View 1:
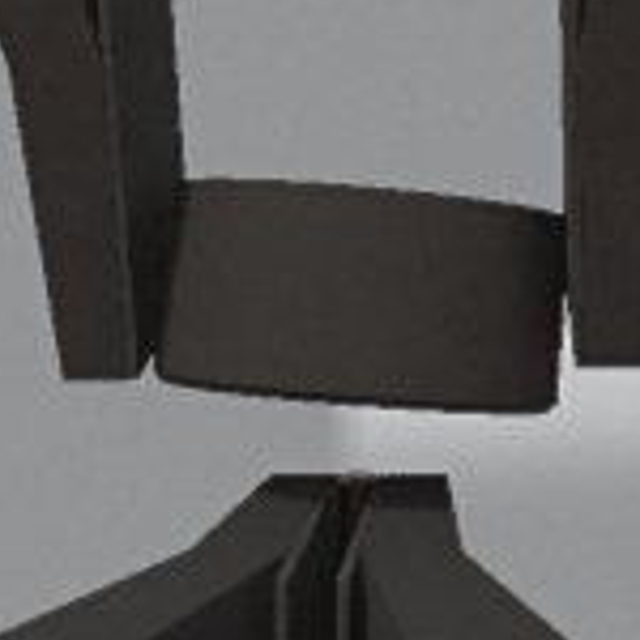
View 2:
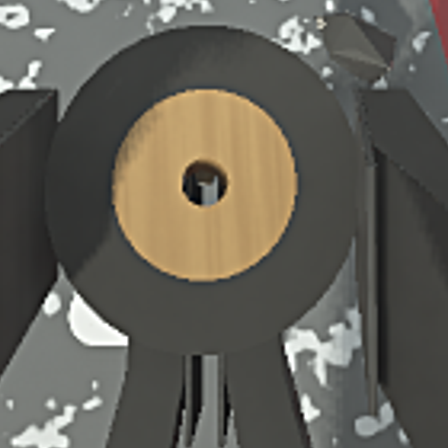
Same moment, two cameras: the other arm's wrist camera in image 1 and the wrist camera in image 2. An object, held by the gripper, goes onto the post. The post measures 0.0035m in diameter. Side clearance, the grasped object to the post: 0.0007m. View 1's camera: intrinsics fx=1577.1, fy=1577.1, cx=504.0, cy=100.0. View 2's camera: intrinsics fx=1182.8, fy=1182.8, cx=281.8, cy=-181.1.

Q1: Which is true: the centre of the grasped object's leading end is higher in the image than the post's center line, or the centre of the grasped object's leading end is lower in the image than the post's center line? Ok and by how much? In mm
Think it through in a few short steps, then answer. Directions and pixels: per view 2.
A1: Leading end at (202, 193), post at (205, 172)
Gap along the axis ≈ 7.1 mm
Pushed straight on, it lands at (205, 187)
Its miss has a component of 15.1 px toward the bottom of the picture
Scale that way ≈ 8.26 px/mm
Offset = 15.1 / 8.26 = 1.8 mm
So: lower, 1.8 mm
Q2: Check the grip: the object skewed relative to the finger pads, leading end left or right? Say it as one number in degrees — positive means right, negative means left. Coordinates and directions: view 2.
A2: -6
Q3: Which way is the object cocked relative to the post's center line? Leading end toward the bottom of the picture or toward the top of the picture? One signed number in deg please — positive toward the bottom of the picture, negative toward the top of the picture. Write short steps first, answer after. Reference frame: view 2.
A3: Leading end at (202, 193)
10 mm back along its center line: (203, 186)
If it were straight, that would be at (196, 202)
The difference has a component of 15.6 px toward the top of the picture
At about 9.32 px/mm, that's 15.6 / 9.32 = 1.7 mm
Its tail end leans asin(1.7 / 10) = 10° that way, so its leading end points toward the bottom of the picture
So: 10
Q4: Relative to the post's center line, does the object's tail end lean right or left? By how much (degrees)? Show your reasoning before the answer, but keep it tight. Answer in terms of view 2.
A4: Leading end at (202, 193)
10 mm back along its center line: (203, 186)
If it were straight, that would be at (196, 202)
The difference has a component of 6.8 px right
At about 8.94 px/mm, that's 6.8 / 8.94 = 0.8 mm
Its tail end leans asin(0.8 / 10) = 5° that way, so its leading end points left
So: right, 5°
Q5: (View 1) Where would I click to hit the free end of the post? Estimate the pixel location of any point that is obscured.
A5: (358, 474)
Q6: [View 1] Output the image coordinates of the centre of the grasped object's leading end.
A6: (356, 396)
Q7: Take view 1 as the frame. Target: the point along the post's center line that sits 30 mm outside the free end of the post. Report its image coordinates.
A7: (359, 123)
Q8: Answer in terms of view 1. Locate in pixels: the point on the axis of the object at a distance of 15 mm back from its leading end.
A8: (373, 218)
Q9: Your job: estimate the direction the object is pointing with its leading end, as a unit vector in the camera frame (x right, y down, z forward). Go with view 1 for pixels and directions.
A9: [-0.08, 0.99, -0.14]
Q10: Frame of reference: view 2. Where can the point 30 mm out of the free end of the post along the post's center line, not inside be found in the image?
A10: (188, 198)
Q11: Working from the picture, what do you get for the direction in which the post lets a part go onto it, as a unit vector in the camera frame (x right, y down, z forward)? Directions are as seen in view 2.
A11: [-0.01, 0.20, 0.98]
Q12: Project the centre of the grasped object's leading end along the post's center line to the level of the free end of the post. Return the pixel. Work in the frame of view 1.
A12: (356, 480)
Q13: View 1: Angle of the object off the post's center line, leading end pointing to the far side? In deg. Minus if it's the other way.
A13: -9
